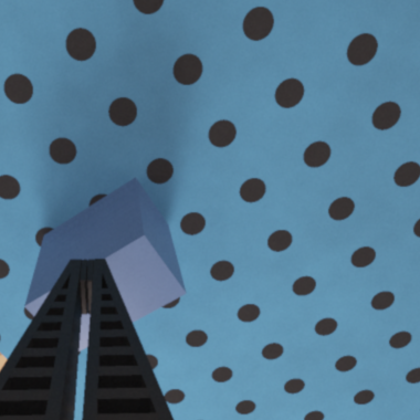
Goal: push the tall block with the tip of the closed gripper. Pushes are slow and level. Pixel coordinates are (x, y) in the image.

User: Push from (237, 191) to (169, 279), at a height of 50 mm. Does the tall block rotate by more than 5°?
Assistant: Yes
